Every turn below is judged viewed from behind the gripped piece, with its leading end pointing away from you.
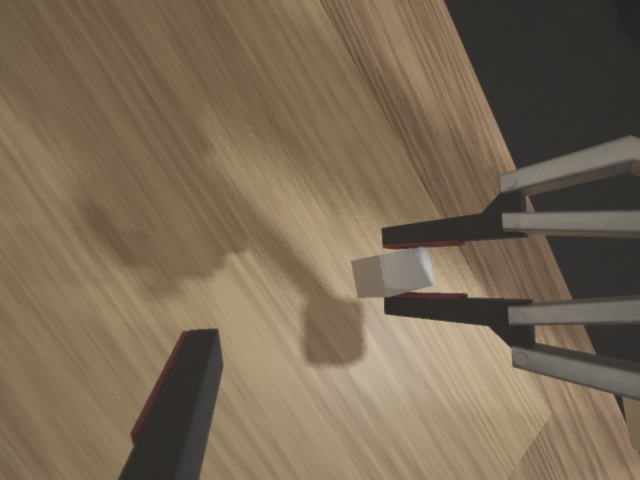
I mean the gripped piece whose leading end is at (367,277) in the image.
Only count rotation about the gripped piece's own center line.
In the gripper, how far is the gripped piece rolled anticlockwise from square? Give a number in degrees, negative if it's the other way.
-4
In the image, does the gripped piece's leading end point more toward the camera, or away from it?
toward
